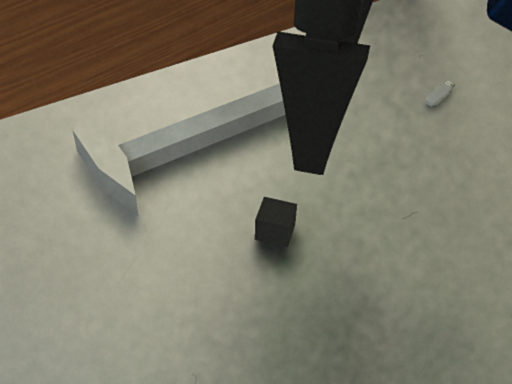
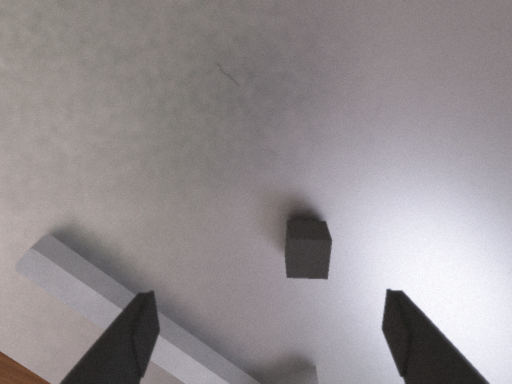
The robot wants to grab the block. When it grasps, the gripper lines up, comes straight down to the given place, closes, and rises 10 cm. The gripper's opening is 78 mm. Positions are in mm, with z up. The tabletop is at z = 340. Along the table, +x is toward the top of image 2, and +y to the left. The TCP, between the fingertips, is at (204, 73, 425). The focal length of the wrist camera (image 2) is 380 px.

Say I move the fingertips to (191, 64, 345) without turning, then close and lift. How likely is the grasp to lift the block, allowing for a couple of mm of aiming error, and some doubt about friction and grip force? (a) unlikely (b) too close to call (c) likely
c

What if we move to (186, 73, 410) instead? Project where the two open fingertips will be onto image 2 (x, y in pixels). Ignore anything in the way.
(171, 320) and (366, 319)

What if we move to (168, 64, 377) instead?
(206, 304) and (363, 302)

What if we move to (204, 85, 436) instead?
(111, 331) and (353, 330)

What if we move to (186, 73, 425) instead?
(162, 350) and (376, 349)

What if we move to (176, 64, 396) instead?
(199, 317) and (375, 316)

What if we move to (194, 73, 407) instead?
(172, 299) and (366, 297)

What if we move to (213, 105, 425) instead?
(61, 287) and (290, 285)

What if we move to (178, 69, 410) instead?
(183, 335) and (374, 334)
